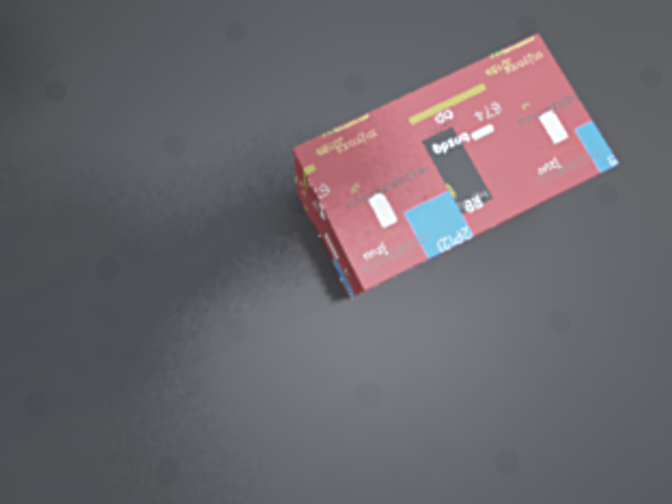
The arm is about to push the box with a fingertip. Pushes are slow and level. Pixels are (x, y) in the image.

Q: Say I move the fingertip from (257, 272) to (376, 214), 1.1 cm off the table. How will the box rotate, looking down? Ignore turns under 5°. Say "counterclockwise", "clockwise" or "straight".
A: straight

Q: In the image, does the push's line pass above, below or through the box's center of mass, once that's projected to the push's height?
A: Through it

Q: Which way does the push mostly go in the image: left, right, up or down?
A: right
